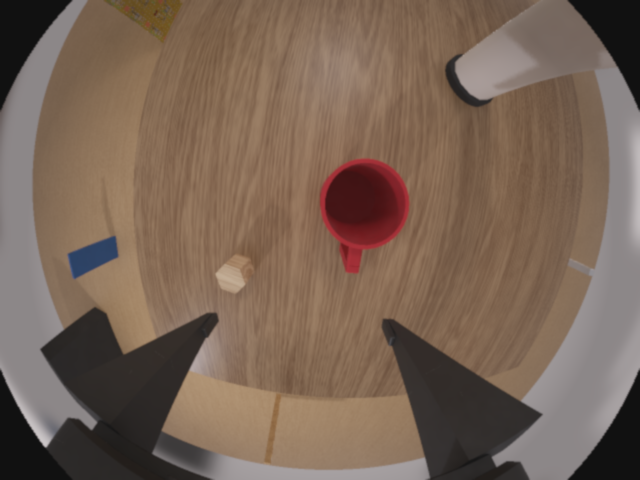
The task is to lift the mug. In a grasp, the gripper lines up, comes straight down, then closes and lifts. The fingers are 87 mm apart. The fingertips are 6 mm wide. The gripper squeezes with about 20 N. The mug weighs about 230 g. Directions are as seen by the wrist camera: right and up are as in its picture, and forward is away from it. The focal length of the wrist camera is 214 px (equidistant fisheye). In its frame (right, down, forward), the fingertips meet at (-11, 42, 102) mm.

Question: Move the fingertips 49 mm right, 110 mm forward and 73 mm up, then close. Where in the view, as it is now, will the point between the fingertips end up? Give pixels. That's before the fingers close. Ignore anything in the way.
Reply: (356, 209)

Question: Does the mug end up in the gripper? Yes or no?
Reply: Yes

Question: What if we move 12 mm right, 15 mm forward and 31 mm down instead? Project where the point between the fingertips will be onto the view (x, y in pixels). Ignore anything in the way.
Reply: (320, 360)

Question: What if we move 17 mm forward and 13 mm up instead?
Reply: (299, 290)

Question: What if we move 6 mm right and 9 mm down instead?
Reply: (308, 339)

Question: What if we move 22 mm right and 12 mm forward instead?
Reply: (338, 315)
